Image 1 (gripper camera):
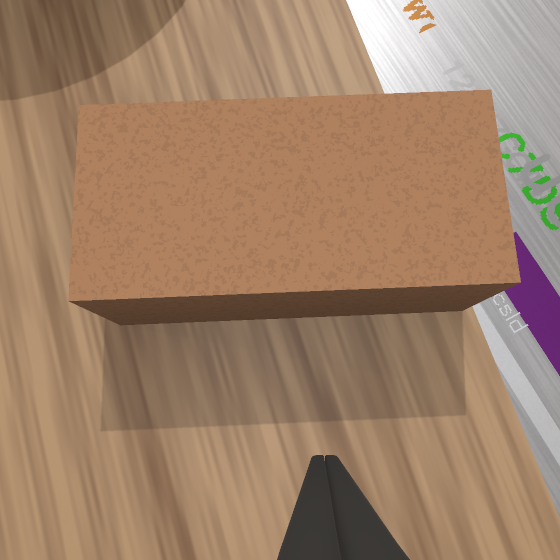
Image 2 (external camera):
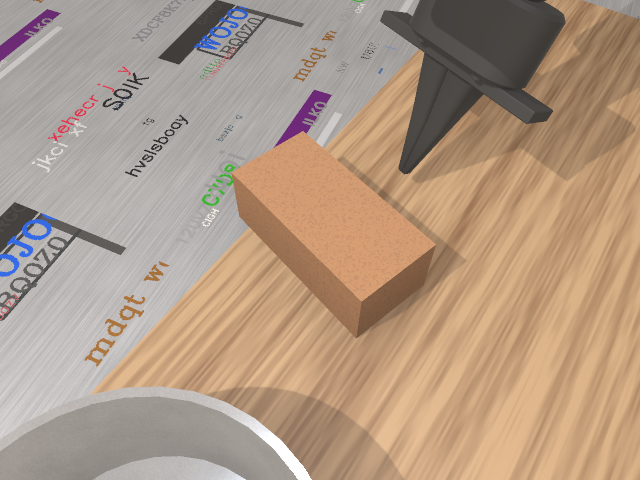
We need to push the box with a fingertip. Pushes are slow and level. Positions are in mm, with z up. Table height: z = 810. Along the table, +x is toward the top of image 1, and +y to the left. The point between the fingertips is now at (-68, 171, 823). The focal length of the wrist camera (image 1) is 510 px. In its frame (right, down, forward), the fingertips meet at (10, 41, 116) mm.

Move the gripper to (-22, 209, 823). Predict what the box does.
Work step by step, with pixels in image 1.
The push goes from (324, 461) to (167, 264).
In image 1, it goes mostly up.
The center of mass is at (289, 218). Projected to the push's height, it's at (288, 223).
The push's line passes left of the center of mass.
Pushing up, left of the center of mass, turns it clockwise.
Answer: It slides, and turns clockwise by about 15° (seen from above).
